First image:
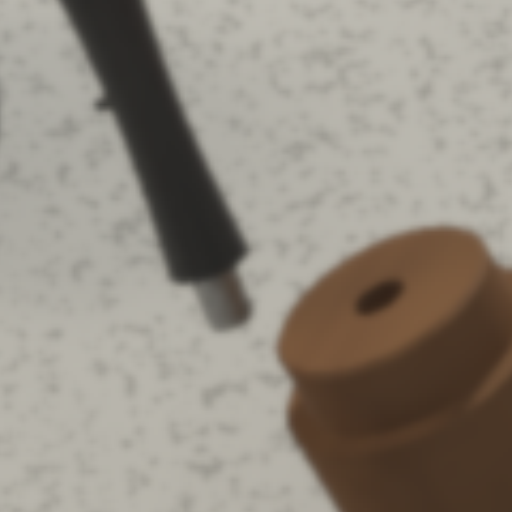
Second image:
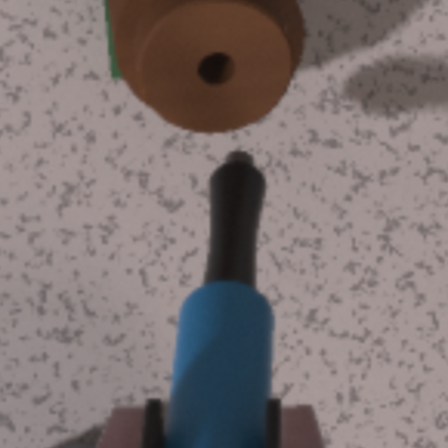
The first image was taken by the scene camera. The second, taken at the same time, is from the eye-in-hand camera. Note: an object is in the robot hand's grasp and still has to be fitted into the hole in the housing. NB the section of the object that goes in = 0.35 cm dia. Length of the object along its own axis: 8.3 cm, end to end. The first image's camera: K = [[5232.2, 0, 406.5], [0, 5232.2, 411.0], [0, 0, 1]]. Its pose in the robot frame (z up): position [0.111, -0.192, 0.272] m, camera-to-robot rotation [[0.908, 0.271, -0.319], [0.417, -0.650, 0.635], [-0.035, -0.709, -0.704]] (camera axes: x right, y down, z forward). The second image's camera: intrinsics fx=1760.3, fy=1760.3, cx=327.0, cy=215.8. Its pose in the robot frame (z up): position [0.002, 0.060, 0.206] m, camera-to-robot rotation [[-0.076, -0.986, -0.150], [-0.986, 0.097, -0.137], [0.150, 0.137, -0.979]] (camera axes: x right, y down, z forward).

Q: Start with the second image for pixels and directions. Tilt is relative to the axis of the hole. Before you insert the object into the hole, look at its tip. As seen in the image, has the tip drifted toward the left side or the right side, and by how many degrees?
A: The right side, 9 degrees
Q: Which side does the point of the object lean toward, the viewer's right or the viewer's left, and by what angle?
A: The viewer's right, 9°
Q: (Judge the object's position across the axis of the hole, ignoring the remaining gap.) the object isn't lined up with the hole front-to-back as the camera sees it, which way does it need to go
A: forward, toward the camera
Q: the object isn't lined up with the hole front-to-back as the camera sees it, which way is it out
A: back, away from the camera
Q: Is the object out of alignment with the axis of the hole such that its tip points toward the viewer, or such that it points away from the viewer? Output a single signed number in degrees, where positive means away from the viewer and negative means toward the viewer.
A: 4
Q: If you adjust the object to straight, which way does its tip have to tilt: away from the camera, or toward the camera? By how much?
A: Toward the camera, 4 degrees
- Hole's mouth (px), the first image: (379, 297)
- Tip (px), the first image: (232, 320)
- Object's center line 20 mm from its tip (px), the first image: (132, 72)
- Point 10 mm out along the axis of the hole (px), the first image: (313, 186)
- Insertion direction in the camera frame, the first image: [0.45, 0.75, 0.48]
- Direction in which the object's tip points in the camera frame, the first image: [0.33, 0.86, 0.39]
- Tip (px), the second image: (239, 163)
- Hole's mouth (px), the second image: (216, 69)
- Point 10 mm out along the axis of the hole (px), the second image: (228, 119)
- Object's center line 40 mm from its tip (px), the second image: (220, 393)
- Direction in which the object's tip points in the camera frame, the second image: [0.00, -0.54, 0.84]
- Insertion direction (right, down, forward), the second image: [-0.17, -0.58, 0.80]
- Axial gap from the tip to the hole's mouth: 1.0 mm
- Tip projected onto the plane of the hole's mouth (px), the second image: (238, 158)
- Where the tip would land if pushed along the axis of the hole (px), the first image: (239, 331)
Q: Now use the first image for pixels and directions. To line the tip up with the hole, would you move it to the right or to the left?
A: Right
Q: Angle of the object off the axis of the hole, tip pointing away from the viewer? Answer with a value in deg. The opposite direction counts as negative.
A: -5
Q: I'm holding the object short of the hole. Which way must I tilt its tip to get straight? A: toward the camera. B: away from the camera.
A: B
